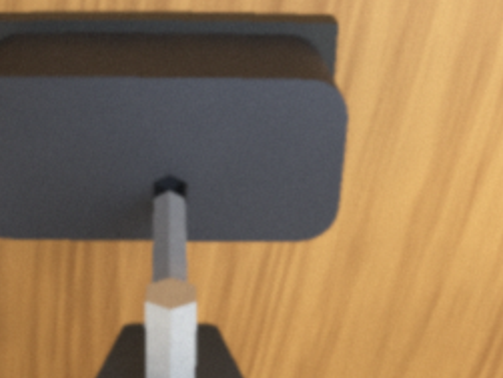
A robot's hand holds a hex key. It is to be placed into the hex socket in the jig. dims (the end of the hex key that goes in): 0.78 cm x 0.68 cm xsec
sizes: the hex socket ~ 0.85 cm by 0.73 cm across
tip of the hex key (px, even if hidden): [169, 205]
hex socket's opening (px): [169, 192]
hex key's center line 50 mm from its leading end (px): [169, 340]
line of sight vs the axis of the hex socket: 27 degrees
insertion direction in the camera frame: [-0.01, -0.43, 0.90]
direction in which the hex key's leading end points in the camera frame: [-0.01, -0.43, 0.90]
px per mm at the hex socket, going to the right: 4.3
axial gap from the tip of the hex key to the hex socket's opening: 6.2 mm
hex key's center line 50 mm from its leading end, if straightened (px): [168, 340]
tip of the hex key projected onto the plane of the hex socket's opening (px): [169, 192]

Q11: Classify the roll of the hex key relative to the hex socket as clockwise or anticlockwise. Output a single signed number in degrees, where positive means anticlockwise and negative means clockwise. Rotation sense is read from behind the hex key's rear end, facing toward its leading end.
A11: 0
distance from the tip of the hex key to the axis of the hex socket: 0.0 mm
